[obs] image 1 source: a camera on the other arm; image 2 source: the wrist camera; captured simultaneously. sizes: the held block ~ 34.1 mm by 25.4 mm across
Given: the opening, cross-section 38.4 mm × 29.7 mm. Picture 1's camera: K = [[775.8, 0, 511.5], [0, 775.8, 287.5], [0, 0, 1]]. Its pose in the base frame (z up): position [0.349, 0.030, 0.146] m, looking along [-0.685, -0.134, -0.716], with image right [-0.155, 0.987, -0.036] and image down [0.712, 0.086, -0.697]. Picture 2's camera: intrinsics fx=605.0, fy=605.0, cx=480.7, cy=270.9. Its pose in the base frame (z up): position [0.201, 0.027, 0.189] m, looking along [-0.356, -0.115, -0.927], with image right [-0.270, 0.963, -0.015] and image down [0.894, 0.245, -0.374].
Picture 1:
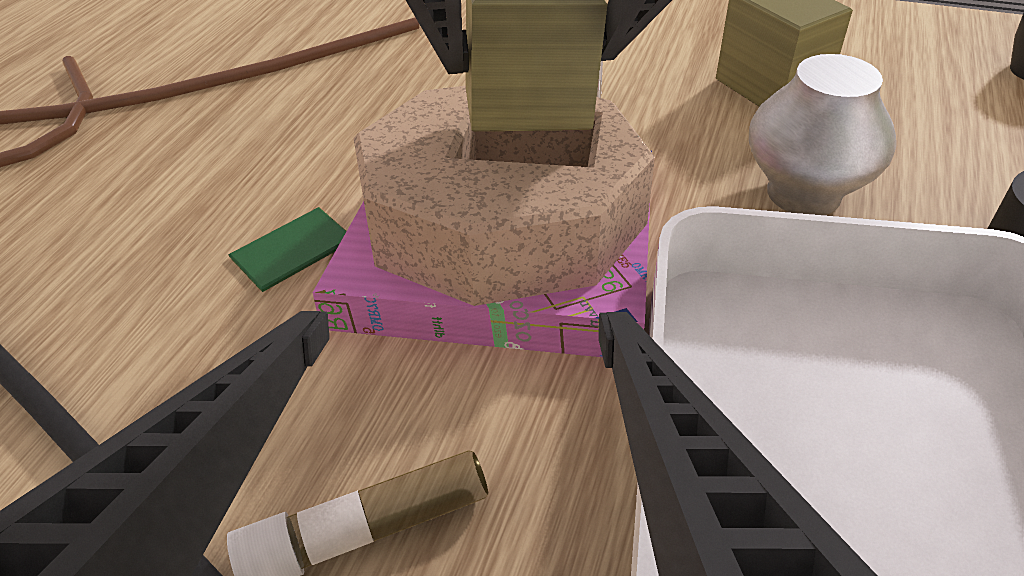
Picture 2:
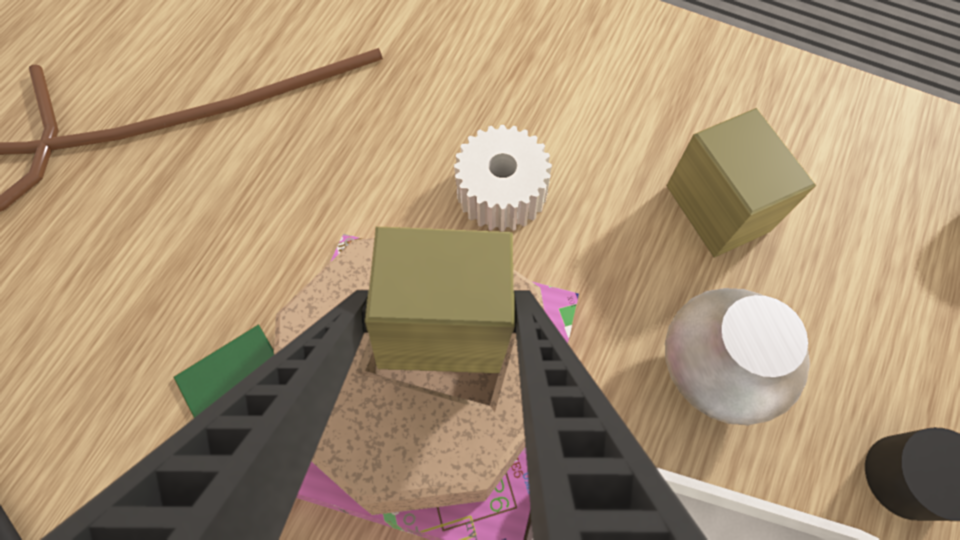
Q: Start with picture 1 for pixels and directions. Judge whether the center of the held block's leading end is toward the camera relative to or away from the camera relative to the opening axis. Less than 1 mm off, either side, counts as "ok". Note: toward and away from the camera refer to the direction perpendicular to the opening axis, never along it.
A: ok
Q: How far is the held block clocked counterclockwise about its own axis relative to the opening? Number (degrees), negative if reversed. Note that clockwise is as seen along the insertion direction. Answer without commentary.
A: 15.2
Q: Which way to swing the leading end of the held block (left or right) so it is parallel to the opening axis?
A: right
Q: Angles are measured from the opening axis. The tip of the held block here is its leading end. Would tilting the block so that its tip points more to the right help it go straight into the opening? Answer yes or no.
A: yes
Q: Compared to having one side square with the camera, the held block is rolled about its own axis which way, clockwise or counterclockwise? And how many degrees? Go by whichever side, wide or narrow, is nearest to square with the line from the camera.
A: counterclockwise, 8.4°
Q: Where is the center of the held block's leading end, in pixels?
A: [526, 110]
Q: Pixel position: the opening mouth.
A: [527, 133]
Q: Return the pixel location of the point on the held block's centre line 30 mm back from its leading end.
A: [532, 7]
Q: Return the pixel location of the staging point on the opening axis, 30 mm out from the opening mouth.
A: [526, 34]
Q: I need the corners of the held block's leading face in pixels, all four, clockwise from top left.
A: [468, 93], [574, 91], [589, 129], [474, 131]
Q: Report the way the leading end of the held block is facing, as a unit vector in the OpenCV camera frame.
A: [-0.04, 0.77, 0.64]
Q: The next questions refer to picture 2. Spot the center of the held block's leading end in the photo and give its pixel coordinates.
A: [440, 330]
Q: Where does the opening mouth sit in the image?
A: [441, 340]
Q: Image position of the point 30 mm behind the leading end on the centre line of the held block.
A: [442, 285]
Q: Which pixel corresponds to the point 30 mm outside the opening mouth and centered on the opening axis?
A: [436, 297]
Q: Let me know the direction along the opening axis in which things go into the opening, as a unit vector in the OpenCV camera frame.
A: [-0.02, 0.47, 0.88]
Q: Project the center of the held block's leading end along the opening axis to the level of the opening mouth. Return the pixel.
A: [441, 339]
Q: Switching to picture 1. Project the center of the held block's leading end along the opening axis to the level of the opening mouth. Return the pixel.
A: [527, 133]
